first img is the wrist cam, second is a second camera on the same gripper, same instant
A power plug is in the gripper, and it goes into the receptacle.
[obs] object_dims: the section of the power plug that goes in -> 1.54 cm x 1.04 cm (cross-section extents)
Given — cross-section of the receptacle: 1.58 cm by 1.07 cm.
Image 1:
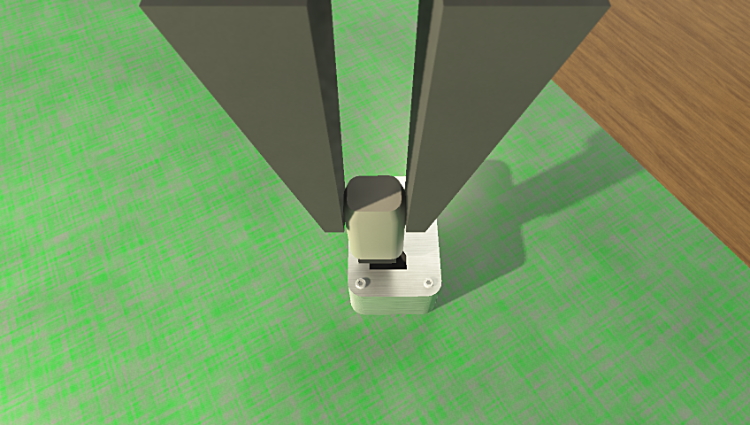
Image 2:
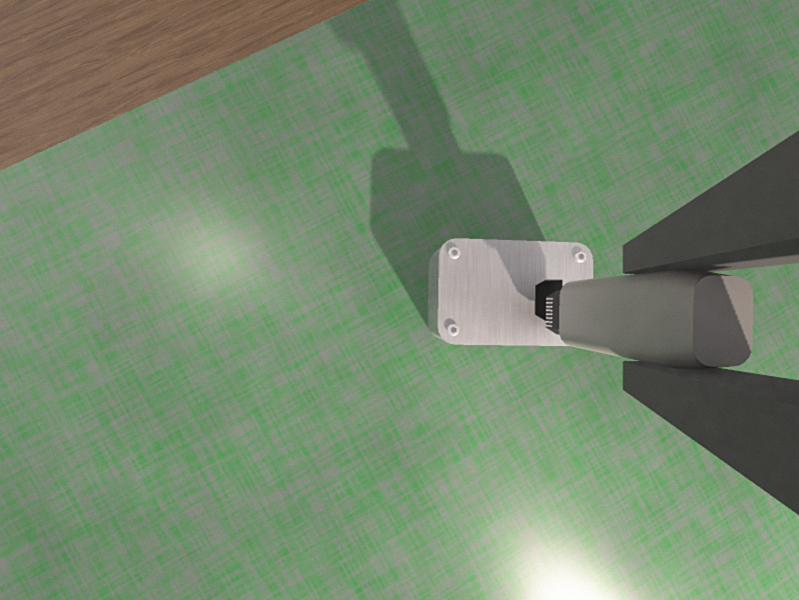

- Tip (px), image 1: (377, 251)
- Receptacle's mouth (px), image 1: (387, 257)
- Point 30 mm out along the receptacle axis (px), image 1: (389, 224)
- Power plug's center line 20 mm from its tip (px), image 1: (376, 231)
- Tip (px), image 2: (559, 312)
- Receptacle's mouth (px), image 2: (548, 300)
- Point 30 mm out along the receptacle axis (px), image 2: (608, 297)
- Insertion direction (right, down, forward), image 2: [-0.06, 0.03, 1.00]
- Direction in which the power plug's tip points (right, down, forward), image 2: [-0.12, 0.01, 0.99]
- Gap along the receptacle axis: 7 mm
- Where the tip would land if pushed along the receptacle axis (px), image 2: (549, 312)
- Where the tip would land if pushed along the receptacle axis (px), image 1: (377, 258)
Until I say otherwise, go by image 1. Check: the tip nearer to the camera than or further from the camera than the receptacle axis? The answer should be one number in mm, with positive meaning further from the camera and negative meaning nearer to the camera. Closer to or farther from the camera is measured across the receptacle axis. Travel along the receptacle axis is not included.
0
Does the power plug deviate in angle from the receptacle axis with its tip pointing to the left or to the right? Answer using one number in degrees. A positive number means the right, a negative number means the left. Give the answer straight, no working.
1.0
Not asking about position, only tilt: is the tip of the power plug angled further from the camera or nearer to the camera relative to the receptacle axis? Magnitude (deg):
3.1° further
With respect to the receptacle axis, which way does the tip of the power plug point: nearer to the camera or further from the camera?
Further
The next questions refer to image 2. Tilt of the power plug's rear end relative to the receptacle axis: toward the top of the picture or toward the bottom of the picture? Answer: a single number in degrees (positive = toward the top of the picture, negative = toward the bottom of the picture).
-1.2
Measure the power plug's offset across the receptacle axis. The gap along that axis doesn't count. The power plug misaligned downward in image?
Yes
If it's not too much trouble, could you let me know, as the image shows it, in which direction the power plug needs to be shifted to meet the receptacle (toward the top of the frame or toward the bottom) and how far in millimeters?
Toward the top of the frame, 4 mm
